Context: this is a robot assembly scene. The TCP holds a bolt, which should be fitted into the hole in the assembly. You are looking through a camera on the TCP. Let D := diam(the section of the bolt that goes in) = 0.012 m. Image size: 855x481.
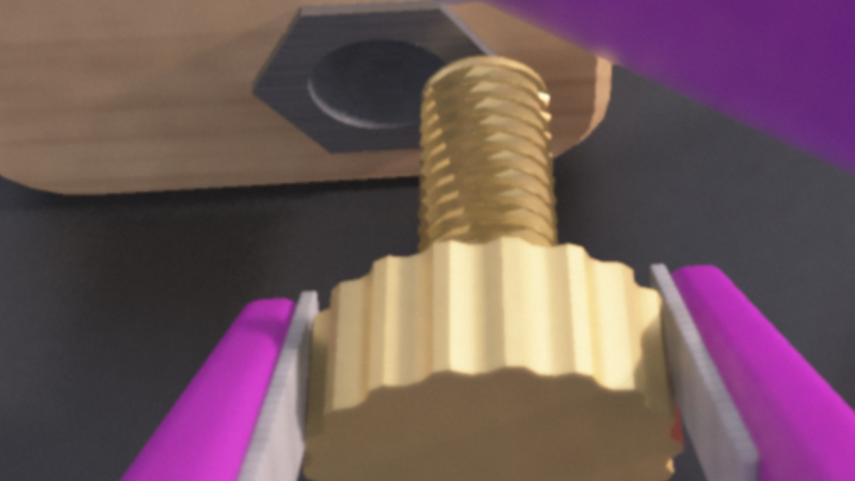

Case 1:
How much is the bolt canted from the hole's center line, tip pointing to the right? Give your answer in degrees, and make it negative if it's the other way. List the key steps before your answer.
Tip at [484, 95]
30 mm back along its center line: [492, 384]
If it were straight, that would be at [500, 393]
The difference has a component of 9.0 px to the left
At about 12.62 px/mm, that's 9.0 / 12.62 = 0.7 mm
Its rear end leans asin(0.7 / 30) = 1° that way, so its tip points to the right
Answer: +1

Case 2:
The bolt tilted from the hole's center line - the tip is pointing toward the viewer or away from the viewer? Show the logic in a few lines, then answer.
If it were straight, the bolt would be seen about 53° from end-on
It's seen about 49° from end-on
Its rear end leans 53 - 49 = 4° toward the viewer, so its tip points away from the viewer
Answer: Away

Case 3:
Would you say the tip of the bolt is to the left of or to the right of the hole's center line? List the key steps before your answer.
Tip at [484, 95], hole at [382, 85]
Gap along the axis ≈ 1.7 mm
Pushed straight in, it lands at [483, 81]
Its miss has a component of 101.9 px to the right
Scale that way ≈ 10.73 px/mm
Offset = 101.9 / 10.73 = 9.5 mm
Answer: Right
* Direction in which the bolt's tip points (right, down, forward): [-0.06, -0.75, 0.65]
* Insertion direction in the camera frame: [-0.08, -0.79, 0.61]
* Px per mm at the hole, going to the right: 10.8
